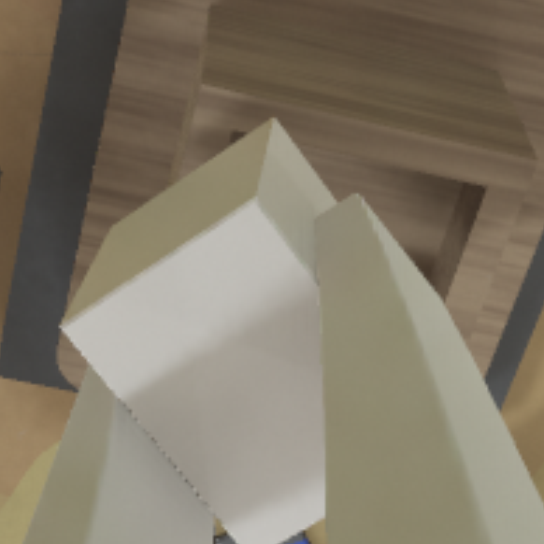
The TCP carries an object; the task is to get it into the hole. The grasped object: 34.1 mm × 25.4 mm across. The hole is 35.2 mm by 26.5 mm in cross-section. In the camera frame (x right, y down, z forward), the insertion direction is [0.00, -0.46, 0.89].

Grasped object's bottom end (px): (271, 276)
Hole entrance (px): (334, 242)
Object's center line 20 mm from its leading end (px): (260, 345)
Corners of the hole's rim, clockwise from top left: (232, 129), (487, 186), (428, 346), (189, 296)
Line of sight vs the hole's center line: 30°
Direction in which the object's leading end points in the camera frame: [0.07, -0.33, 0.94]
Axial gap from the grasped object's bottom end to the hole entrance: 12.8 mm
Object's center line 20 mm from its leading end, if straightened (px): (272, 367)
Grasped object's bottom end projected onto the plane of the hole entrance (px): (270, 228)
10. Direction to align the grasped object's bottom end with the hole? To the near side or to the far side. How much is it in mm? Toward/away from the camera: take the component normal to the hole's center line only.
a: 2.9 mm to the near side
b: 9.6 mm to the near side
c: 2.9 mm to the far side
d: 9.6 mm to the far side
c
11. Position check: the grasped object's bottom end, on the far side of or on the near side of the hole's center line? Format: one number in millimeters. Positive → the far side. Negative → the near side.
-2.9
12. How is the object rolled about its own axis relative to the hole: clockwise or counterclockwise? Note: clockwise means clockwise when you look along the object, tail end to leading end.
Clockwise
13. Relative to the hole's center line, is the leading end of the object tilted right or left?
Right
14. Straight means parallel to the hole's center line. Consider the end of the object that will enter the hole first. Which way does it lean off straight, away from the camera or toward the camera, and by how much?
Away from the camera, 9°
